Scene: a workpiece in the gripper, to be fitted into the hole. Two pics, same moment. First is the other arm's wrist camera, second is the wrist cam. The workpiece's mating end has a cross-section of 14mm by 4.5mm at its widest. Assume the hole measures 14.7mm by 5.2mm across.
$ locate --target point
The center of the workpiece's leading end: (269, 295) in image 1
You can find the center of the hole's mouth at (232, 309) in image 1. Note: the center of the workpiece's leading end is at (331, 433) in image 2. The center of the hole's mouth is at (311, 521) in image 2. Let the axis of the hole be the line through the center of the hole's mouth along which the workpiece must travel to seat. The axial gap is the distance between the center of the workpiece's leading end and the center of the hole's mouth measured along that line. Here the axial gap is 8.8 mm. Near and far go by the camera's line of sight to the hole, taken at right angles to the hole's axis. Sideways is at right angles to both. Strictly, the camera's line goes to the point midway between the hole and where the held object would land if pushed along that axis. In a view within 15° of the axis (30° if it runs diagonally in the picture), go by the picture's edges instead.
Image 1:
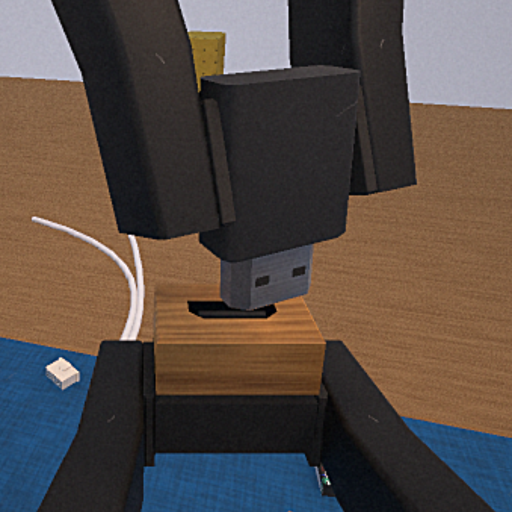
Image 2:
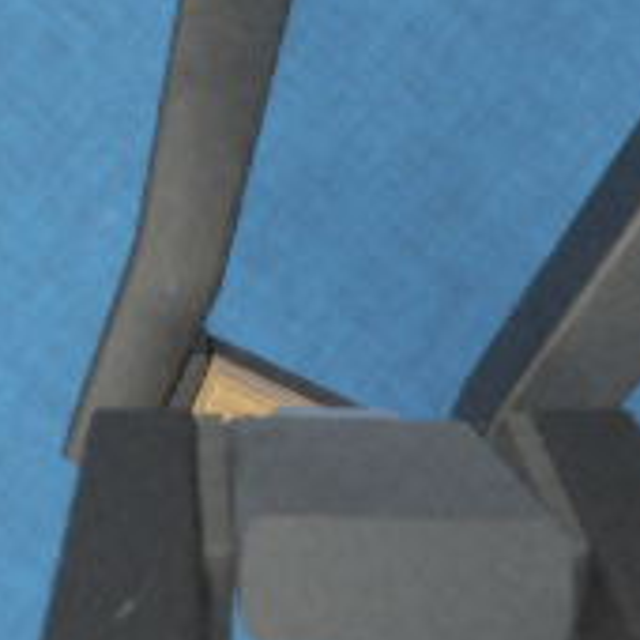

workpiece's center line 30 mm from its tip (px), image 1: (280, 89)
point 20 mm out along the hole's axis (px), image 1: (239, 198)
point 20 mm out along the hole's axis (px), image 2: (341, 605)
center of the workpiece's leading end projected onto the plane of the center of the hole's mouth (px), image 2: (319, 409)
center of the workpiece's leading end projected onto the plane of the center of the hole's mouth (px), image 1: (265, 346)
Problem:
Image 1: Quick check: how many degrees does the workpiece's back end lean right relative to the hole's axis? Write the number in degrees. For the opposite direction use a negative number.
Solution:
-1.8
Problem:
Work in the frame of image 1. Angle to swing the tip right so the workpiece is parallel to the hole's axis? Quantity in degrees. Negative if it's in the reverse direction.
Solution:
-1.8
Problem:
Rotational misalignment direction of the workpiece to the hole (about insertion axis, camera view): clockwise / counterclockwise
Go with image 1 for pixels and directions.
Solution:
counterclockwise
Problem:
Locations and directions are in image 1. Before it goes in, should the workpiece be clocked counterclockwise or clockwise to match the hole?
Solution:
clockwise
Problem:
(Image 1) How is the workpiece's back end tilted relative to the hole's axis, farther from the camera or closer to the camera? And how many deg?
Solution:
farther, 1.1°
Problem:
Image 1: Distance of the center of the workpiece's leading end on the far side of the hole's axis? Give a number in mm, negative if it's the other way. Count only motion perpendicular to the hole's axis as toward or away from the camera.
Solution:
-8.3
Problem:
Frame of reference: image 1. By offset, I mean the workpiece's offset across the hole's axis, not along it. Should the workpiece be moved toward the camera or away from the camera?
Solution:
away from the camera
